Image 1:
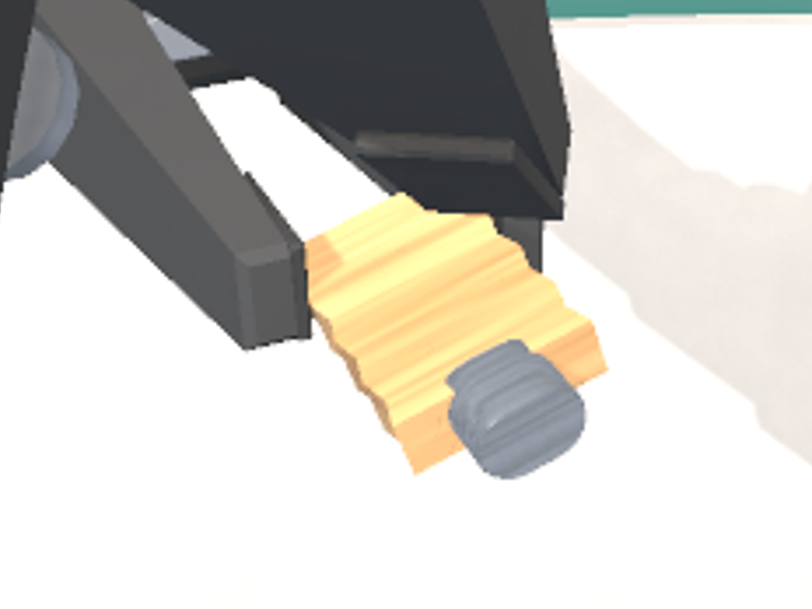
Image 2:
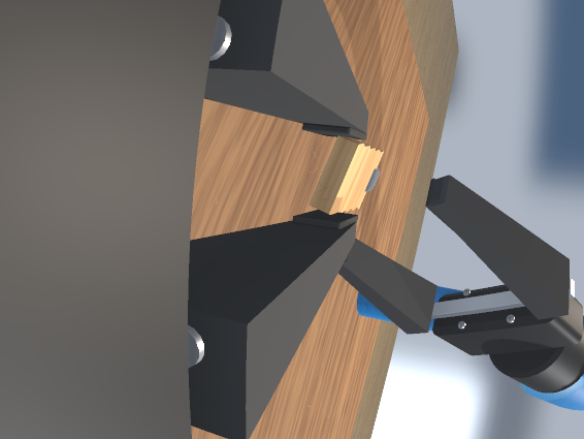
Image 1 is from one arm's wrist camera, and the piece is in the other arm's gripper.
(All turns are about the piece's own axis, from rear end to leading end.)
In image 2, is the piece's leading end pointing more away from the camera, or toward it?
Away
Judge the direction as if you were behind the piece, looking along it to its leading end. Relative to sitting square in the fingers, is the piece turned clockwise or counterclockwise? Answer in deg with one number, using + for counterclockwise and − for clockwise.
-17.1
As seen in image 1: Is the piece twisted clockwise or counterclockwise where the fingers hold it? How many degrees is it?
Counterclockwise, 17.1°
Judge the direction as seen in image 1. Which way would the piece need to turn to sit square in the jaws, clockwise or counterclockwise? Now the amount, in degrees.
Clockwise, 17.1°
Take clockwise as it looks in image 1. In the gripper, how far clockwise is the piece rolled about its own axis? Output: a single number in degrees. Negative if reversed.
-17.1
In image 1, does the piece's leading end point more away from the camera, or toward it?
Toward
